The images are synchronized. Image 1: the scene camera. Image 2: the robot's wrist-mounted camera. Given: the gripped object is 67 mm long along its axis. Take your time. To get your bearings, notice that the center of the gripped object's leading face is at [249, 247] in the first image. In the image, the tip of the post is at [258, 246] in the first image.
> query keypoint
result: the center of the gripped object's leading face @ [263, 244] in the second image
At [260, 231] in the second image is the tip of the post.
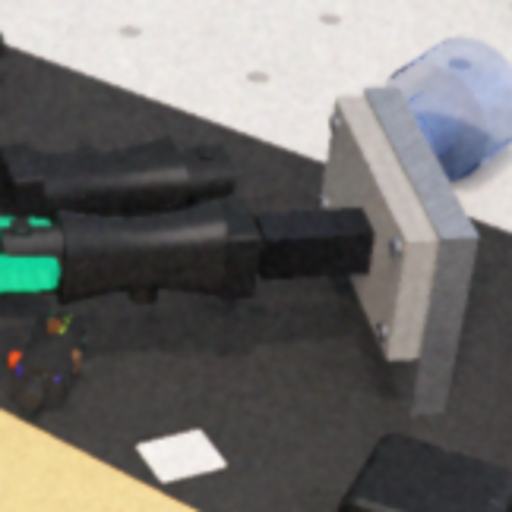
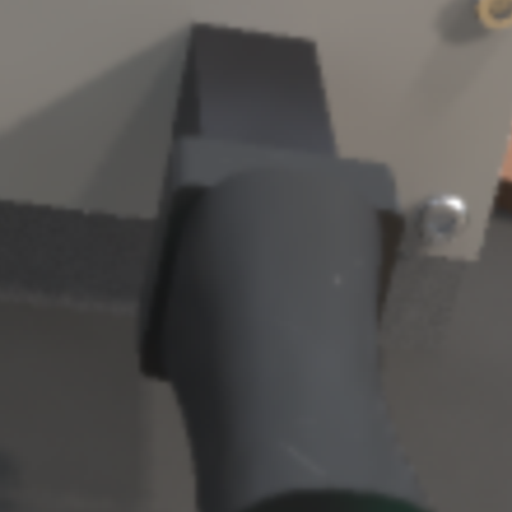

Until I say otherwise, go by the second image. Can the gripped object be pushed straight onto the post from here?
Yes. It's lined up and straight, so slide it straight on.
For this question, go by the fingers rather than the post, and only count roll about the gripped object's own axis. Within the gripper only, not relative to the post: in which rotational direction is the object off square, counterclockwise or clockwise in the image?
Clockwise
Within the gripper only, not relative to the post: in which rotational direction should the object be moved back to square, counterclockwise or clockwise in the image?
Counterclockwise
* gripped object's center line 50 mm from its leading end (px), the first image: [64, 258]
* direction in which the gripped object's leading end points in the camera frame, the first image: [0.98, -0.08, 0.16]
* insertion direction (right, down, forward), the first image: [0.98, -0.08, 0.16]
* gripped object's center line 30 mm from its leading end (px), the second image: [289, 445]
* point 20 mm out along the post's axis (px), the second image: [276, 355]
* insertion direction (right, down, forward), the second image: [-0.11, -0.48, 0.87]
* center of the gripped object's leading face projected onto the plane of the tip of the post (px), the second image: [262, 229]
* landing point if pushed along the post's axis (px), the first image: [258, 246]
